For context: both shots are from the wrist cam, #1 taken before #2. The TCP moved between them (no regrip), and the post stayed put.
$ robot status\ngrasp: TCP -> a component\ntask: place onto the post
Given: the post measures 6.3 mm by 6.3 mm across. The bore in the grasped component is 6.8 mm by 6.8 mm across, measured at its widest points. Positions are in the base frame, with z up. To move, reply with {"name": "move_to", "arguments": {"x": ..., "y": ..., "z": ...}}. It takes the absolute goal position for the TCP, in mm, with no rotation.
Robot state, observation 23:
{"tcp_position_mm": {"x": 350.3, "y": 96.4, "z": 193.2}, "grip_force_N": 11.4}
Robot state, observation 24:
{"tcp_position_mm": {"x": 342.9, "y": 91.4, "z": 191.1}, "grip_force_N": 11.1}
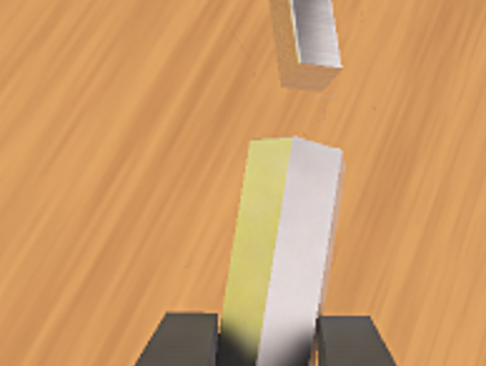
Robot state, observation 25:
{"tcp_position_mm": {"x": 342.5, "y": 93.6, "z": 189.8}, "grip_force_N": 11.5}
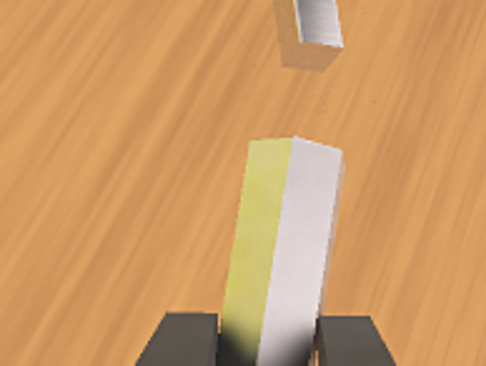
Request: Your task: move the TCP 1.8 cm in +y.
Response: {"name": "move_to", "arguments": {"x": 342.5, "y": 111.6, "z": 189.8}}
